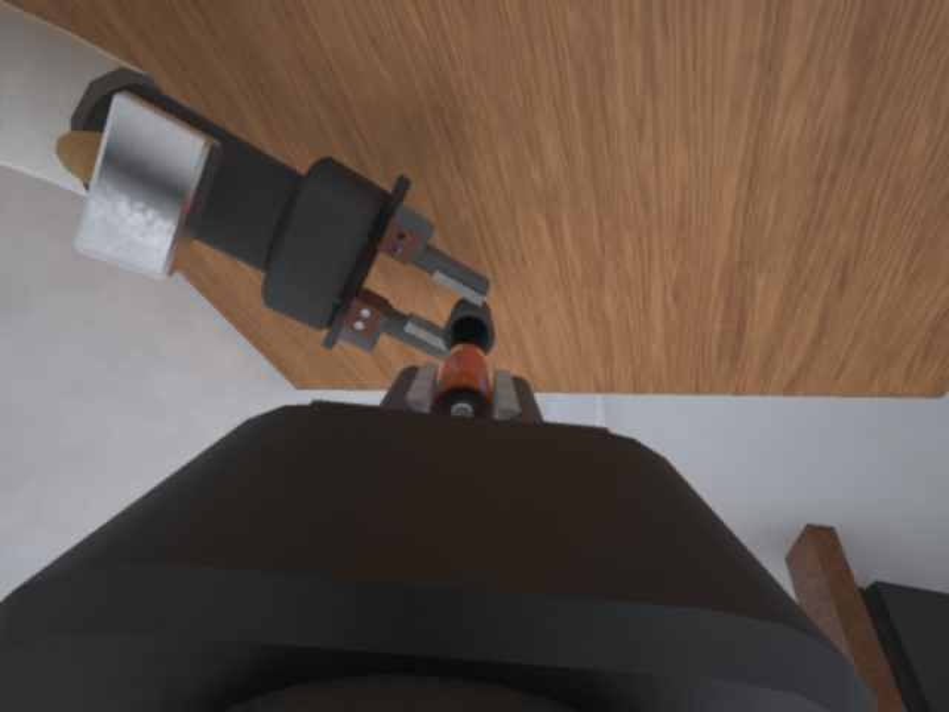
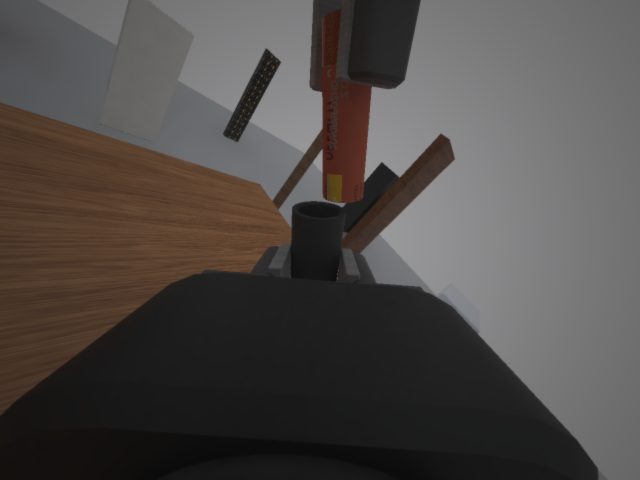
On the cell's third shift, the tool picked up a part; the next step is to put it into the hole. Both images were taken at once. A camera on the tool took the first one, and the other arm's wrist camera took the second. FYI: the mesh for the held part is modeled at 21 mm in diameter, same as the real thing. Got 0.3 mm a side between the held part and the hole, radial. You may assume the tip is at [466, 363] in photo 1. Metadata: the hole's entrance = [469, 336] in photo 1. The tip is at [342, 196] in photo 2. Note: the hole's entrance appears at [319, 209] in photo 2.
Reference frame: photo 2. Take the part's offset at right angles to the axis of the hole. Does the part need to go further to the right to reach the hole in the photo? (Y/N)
N
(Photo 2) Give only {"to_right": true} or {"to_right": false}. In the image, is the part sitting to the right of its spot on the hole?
{"to_right": true}
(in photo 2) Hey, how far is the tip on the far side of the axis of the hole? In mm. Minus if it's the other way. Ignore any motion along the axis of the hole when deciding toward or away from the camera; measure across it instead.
6
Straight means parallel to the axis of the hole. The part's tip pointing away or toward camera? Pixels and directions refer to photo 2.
away
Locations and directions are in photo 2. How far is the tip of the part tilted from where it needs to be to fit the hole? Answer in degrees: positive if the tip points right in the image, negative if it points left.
+5°
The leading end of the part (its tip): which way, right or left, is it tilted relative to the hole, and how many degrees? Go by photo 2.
Right, 5°
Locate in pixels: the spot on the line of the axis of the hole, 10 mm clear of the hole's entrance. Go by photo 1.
[468, 341]
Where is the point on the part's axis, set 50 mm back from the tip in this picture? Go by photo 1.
[463, 394]
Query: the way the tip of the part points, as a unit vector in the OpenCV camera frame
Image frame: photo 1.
[0.00, -0.21, 0.98]
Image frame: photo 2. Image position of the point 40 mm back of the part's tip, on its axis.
[345, 109]
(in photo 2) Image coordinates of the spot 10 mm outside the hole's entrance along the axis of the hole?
[320, 190]
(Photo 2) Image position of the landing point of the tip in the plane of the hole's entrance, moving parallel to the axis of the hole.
[341, 208]
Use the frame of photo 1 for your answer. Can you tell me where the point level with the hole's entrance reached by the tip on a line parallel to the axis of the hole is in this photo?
[466, 359]
